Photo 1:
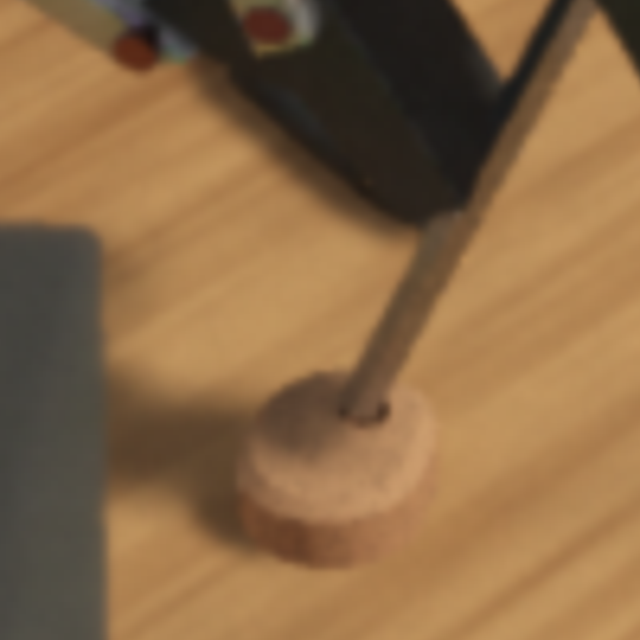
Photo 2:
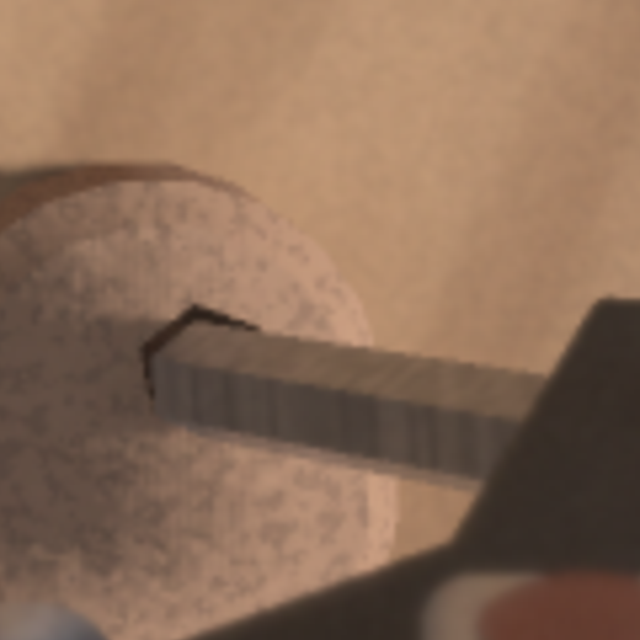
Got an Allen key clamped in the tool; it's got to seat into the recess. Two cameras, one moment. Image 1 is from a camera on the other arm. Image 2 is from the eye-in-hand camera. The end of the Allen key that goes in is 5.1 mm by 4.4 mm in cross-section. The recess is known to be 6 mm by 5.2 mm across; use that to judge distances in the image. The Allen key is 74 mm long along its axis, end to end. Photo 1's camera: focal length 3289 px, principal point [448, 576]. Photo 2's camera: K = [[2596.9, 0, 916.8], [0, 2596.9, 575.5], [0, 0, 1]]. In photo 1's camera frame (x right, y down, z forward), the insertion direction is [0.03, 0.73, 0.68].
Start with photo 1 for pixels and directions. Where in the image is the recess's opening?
[365, 411]
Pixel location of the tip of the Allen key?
[358, 403]
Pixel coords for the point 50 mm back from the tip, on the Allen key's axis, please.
[545, 57]
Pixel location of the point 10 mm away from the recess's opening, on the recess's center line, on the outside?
[360, 337]
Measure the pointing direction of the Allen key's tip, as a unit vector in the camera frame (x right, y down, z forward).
[-0.37, 0.62, 0.69]
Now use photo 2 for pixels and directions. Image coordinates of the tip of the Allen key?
[194, 379]
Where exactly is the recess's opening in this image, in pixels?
[206, 370]
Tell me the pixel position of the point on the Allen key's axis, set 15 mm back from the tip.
[408, 417]
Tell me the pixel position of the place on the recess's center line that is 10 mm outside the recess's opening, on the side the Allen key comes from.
[247, 419]
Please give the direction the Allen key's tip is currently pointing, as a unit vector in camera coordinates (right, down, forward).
[-0.74, -0.15, 0.66]
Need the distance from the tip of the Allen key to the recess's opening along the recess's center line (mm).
1.0 mm
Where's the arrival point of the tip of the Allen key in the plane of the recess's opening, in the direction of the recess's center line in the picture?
[191, 375]
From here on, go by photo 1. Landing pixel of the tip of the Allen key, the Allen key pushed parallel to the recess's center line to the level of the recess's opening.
[358, 411]
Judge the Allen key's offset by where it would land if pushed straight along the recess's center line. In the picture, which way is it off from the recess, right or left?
left
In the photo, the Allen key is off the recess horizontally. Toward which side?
The left side
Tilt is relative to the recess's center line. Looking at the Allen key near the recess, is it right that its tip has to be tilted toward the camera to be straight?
Yes
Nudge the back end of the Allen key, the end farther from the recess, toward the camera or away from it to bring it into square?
Away from it
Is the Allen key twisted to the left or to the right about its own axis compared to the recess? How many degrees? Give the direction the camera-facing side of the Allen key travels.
Left, 6.3 degrees
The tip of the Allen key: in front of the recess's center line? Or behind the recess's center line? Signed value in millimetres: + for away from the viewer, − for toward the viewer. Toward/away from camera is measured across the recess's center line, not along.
0.1
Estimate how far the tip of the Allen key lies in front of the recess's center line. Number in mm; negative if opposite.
-0.1
